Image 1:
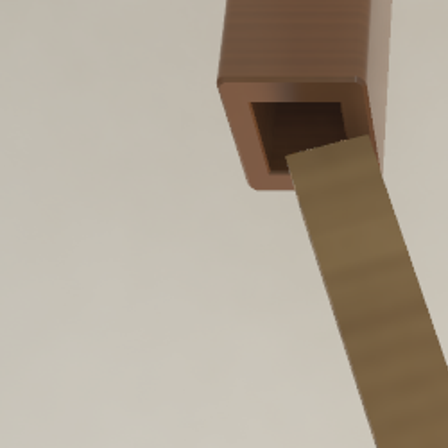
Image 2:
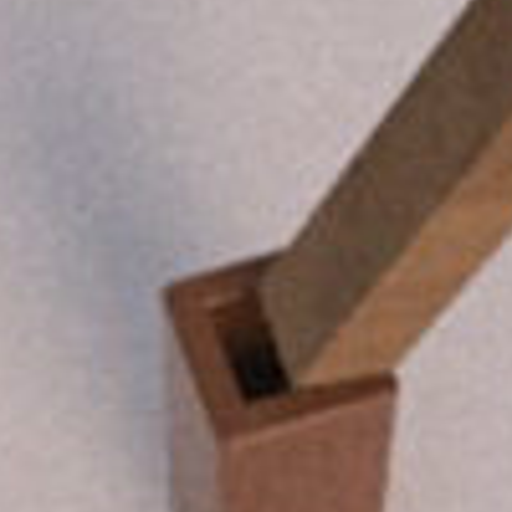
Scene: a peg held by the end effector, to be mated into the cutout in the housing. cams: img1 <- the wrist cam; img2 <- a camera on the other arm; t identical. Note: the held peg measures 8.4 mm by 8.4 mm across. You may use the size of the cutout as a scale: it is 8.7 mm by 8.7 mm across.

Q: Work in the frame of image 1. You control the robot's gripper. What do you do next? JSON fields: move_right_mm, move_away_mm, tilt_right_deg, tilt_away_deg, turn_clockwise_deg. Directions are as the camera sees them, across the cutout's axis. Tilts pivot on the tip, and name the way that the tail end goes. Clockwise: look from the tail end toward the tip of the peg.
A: {"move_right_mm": -3.1, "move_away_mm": -1.0, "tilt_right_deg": -19, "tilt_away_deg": -1, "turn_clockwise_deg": 0}
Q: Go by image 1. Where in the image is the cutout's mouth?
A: (303, 139)
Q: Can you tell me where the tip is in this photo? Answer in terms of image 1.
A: (332, 172)
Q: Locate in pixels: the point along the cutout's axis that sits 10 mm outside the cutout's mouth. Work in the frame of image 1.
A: (297, 219)
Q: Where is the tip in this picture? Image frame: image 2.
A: (324, 330)
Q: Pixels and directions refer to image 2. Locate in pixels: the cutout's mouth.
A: (280, 337)
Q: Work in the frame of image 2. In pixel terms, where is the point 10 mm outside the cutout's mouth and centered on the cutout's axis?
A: (282, 276)
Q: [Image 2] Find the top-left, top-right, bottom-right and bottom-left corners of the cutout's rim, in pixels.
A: (206, 304), (315, 271), (354, 370), (244, 404)
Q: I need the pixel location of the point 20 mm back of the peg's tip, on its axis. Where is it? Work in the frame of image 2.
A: (424, 205)
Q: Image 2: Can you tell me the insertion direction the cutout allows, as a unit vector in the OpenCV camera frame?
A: [-0.01, 0.42, 0.91]
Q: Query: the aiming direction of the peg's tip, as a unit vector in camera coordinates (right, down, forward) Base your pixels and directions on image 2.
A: [-0.33, 0.41, 0.85]
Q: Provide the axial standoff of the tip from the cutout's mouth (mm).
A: 2.6
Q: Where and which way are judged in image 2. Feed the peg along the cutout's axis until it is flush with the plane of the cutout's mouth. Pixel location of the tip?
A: (323, 345)
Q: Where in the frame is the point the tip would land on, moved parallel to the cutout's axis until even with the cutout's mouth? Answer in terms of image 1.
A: (334, 152)
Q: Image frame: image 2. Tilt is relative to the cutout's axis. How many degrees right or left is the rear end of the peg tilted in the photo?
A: 19° right.
